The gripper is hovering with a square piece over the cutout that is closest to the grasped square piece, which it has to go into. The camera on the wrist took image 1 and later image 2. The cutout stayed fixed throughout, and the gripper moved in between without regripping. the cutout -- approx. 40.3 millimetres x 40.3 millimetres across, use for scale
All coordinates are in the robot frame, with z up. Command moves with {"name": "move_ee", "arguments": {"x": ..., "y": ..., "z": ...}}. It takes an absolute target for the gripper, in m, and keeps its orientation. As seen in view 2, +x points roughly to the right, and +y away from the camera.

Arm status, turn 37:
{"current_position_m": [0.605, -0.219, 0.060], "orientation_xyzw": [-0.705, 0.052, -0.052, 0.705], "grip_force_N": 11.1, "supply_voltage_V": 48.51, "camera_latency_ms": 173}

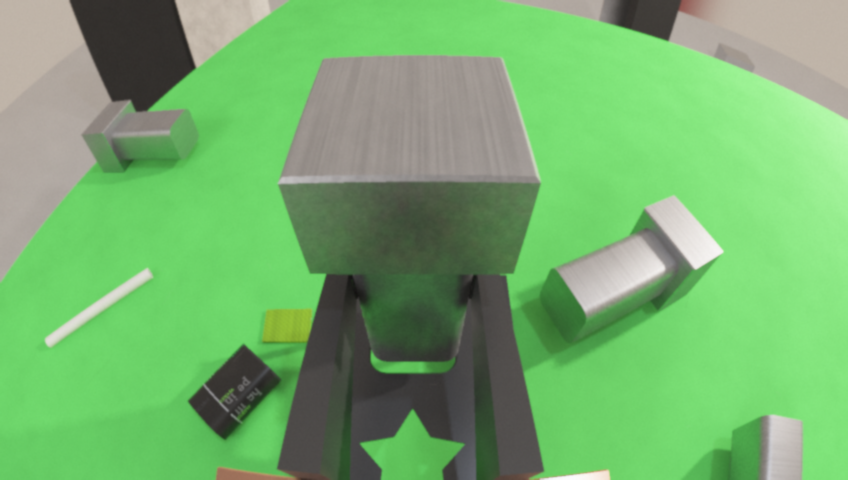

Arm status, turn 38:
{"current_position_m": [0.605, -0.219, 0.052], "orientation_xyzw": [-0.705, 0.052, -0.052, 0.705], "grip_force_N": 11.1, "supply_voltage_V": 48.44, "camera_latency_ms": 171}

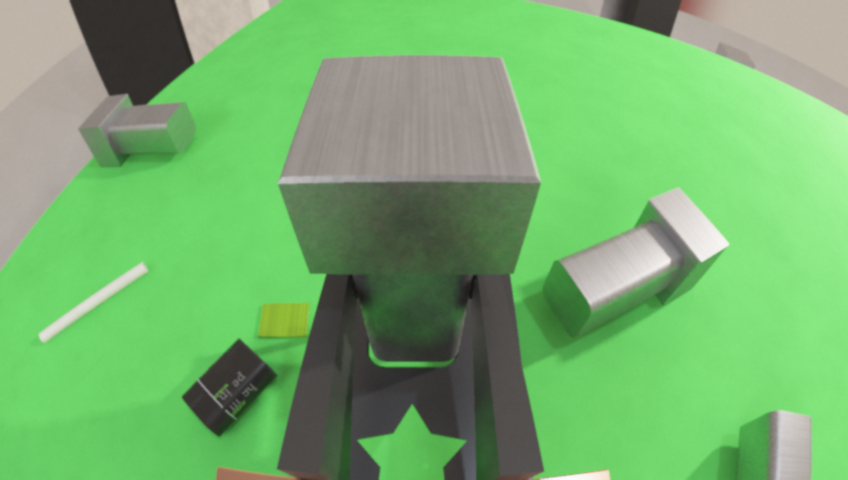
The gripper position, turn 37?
[0.605, -0.219, 0.060]
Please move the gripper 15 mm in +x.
{"name": "move_ee", "arguments": {"x": 0.620, "y": -0.219, "z": 0.052}}
